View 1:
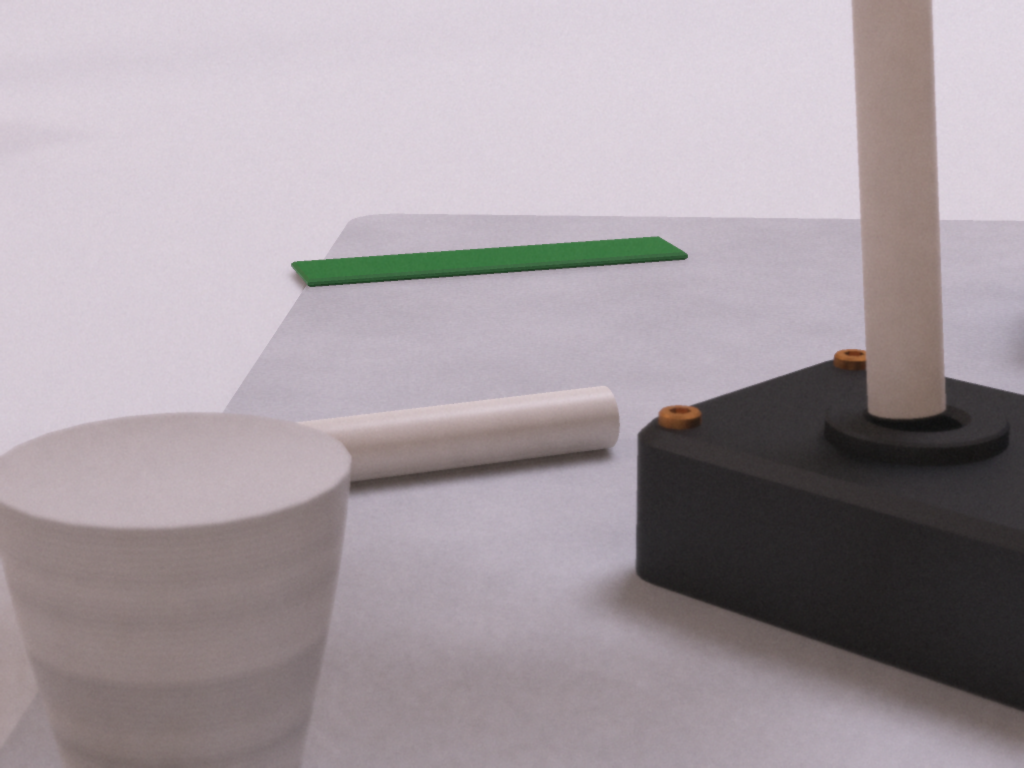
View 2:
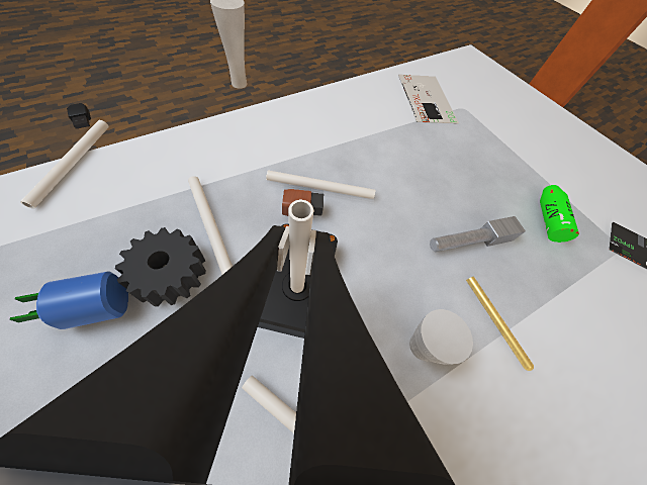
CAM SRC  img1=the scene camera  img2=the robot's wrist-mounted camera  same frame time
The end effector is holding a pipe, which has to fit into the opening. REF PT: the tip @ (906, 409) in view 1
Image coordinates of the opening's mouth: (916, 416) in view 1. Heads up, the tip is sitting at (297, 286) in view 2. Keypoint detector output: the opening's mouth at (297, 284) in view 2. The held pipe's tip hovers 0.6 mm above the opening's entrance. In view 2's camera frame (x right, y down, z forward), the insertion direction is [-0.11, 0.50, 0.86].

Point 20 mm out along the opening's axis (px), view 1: (925, 253)
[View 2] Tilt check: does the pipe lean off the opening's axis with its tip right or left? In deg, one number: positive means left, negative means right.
-1
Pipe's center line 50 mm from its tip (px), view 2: (298, 260)
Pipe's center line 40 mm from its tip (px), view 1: (894, 76)
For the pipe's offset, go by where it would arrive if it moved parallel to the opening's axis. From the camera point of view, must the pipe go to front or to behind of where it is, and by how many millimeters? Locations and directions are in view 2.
To behind, 1.4 mm
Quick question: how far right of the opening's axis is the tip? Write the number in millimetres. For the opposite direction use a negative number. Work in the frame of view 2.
-0.2
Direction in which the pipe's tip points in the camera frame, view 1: [0.08, 0.97, 0.22]
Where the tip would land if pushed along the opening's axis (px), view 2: (297, 286)
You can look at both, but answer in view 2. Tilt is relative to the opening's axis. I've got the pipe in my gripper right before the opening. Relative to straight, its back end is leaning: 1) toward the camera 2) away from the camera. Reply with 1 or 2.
1
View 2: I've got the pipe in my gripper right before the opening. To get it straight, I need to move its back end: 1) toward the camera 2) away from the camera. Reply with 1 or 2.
2
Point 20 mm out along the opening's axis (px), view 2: (298, 273)
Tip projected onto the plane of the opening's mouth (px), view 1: (906, 413)
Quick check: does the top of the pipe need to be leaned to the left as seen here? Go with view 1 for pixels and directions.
No.
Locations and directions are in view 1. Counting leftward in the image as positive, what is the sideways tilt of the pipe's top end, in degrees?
5°
